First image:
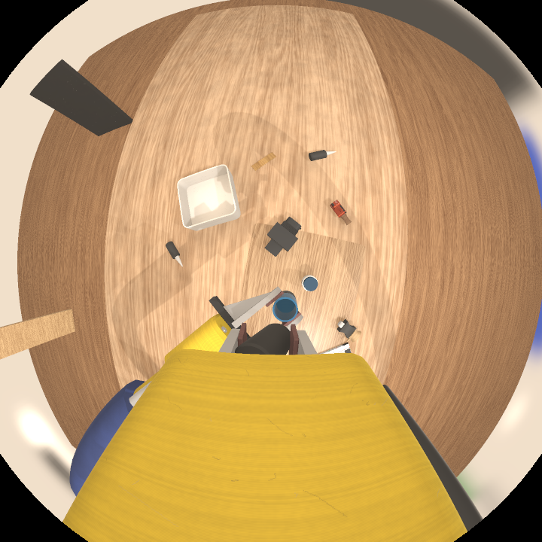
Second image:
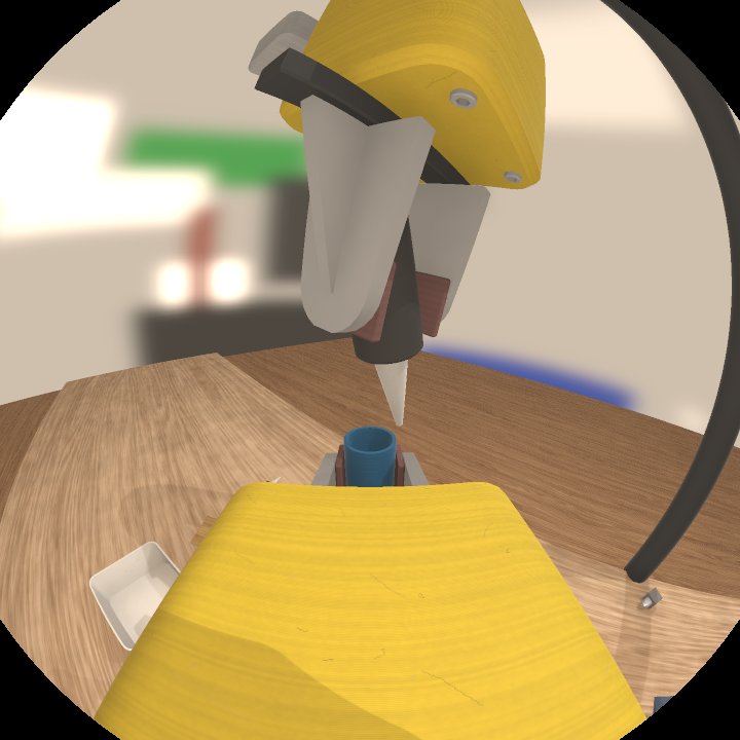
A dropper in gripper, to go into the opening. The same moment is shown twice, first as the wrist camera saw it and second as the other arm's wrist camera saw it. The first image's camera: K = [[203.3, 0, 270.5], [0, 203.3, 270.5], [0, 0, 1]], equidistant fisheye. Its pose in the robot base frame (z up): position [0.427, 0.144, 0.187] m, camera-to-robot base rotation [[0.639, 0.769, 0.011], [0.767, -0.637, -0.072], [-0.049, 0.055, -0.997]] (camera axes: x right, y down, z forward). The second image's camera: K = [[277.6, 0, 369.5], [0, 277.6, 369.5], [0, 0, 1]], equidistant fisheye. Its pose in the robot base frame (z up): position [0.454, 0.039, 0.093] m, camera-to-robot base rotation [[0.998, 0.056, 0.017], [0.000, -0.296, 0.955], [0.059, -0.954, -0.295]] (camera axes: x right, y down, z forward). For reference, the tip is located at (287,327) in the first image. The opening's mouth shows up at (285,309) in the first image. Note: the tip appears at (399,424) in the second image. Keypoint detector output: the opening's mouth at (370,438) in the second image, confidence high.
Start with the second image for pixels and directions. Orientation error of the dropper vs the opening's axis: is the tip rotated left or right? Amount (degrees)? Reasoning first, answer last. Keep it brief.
Tip at (399,424)
30 mm back along its center line: (387,337)
If it were straight, that would be at (402,331)
The difference has a component of 15.8 px left
At about 3.56 px/mm, that's 15.8 / 3.56 = 4.4 mm
Its tail end leans asin(4.4 / 30) = 8° that way, so its tip points right
Answer: 8 degrees right
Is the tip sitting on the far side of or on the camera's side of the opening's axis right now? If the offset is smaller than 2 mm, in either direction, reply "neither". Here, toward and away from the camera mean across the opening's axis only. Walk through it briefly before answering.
Tip at (399,424), opening at (370,438)
Gap along the axis ≈ 8.9 mm
Pushed straight in, it lands at (398,446)
Its miss has a component of 7.4 px towards the camera
Scale that way ≈ 1.53 px/mm
Offset = 7.4 / 1.53 = 4.8 mm
Answer: Camera's side
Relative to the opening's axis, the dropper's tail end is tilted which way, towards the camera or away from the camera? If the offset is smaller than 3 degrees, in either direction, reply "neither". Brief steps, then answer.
If it were straight, the dropper would be seen about 62° from end-on
It's seen about 51° from end-on
Its tail end leans 62 - 51 = 11° towards the camera, so its tip points away from the camera
Answer: Towards
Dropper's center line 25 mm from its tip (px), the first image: (277,337)
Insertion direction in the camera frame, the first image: [0.09, -0.01, 1.00]
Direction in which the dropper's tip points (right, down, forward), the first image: [0.31, 0.01, 0.95]
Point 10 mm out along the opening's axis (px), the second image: (370,413)
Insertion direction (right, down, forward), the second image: [0.00, 0.95, 0.30]
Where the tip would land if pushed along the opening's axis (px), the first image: (287,323)
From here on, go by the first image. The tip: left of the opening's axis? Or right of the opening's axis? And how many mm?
1.9 mm right
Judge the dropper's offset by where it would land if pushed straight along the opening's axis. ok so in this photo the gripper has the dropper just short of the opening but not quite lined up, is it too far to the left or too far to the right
too far to the right
